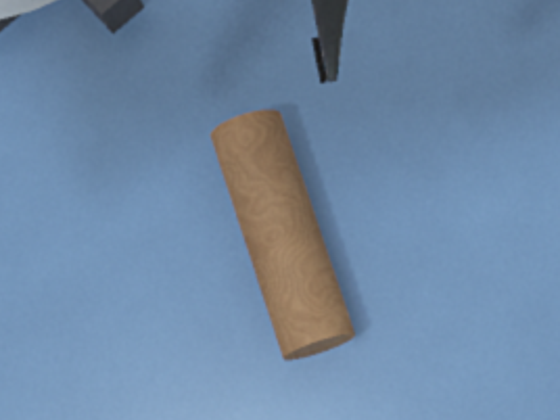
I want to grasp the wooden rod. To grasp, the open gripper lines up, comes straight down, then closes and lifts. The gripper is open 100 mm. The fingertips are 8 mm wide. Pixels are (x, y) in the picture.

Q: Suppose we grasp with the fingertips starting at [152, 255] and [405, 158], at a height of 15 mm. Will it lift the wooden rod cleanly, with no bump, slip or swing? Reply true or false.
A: true
